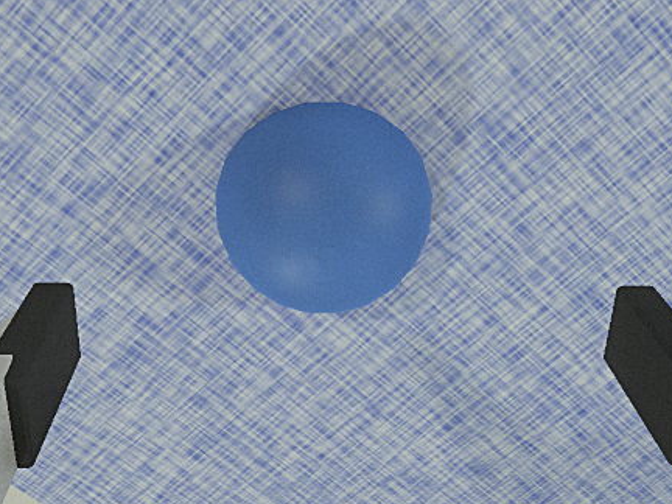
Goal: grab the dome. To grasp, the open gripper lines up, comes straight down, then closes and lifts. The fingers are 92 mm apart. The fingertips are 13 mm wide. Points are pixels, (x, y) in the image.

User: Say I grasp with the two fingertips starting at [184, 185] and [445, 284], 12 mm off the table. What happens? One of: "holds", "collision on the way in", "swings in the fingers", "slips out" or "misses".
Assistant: holds
